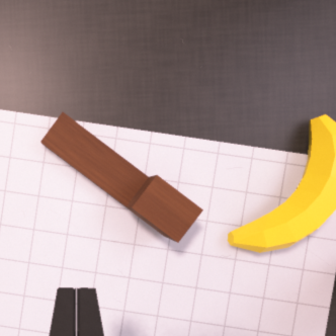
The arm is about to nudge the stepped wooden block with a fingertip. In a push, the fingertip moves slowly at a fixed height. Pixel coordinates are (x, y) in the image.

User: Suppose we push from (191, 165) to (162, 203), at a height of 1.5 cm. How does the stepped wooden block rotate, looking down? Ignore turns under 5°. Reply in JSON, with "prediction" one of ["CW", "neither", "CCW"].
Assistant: {"prediction": "CW"}

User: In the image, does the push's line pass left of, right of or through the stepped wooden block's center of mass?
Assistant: Right of it

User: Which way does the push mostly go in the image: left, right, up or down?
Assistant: down
